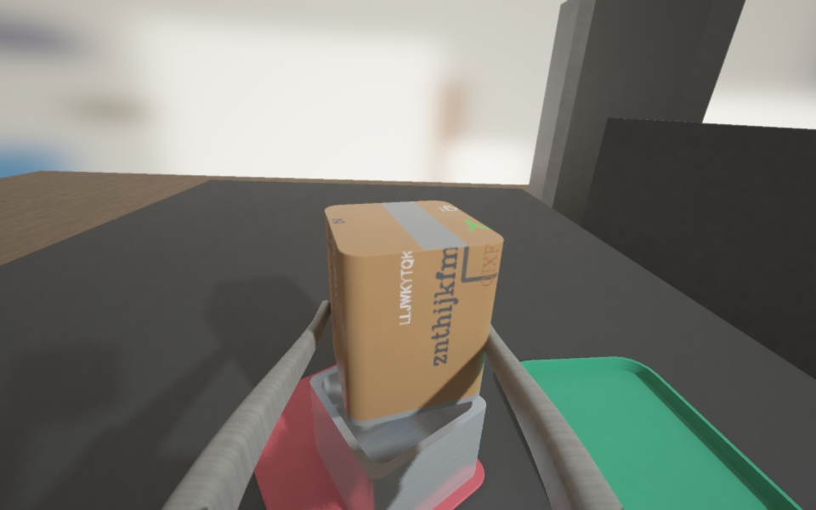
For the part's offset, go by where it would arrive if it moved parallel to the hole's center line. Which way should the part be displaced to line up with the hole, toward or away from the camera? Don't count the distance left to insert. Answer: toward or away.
away
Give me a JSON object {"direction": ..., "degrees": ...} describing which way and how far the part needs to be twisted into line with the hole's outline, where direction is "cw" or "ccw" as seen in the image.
{"direction": "ccw", "degrees": 19}
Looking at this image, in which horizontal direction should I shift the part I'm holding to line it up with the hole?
To the left.
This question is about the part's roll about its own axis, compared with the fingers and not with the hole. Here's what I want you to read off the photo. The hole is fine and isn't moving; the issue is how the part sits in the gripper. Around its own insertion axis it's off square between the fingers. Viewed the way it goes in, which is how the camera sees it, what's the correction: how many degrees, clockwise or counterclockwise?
18 degrees clockwise
